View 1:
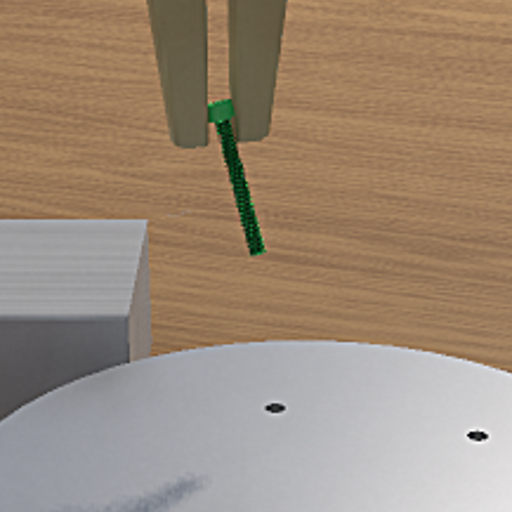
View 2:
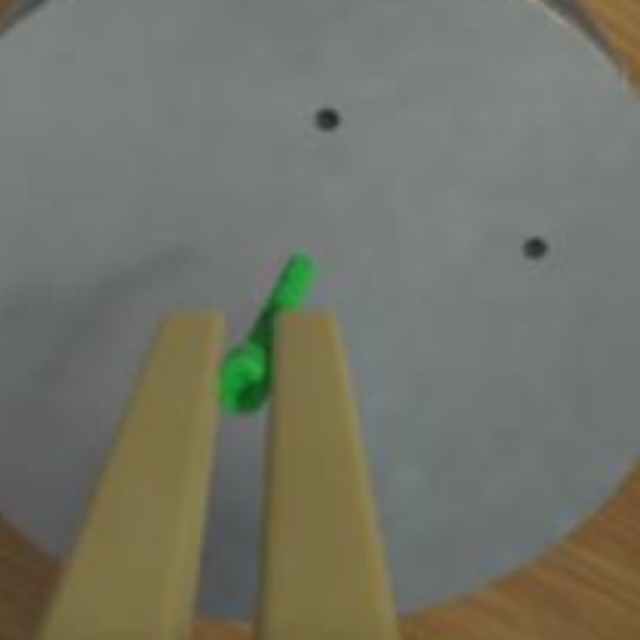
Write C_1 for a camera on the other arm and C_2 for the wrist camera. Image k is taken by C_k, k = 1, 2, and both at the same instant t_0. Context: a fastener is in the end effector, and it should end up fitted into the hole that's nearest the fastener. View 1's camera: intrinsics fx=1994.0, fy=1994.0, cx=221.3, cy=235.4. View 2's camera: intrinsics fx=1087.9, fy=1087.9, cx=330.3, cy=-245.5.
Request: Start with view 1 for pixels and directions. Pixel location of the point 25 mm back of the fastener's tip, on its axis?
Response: (218, 105)
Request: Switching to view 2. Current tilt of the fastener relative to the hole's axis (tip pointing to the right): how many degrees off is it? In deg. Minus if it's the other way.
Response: 10.4
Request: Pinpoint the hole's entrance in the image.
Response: (326, 120)
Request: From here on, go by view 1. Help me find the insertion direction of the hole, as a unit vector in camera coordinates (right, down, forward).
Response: [0.02, 0.93, 0.38]
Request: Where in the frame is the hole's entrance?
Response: (275, 408)
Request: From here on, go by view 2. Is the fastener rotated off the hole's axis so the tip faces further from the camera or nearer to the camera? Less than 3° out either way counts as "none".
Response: further
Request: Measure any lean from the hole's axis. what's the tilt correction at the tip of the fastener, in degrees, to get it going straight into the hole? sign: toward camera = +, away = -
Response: +16.2°
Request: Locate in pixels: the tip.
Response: (301, 266)
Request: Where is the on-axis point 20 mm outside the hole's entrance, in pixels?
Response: (326, 215)
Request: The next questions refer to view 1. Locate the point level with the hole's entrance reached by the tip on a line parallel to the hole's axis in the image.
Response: (260, 410)
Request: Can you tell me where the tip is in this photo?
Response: (258, 253)
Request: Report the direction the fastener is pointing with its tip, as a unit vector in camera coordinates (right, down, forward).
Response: [0.26, 0.95, 0.15]
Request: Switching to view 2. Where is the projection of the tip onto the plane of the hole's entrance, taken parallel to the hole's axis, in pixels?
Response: (306, 120)
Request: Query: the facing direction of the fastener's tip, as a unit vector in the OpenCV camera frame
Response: [0.17, 0.06, 0.98]
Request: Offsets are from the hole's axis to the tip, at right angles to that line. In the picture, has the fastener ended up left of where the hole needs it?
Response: Yes
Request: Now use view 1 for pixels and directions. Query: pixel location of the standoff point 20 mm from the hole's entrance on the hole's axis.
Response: (274, 299)
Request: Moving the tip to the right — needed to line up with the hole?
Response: yes
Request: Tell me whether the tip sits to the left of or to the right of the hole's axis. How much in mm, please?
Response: left, 3 mm
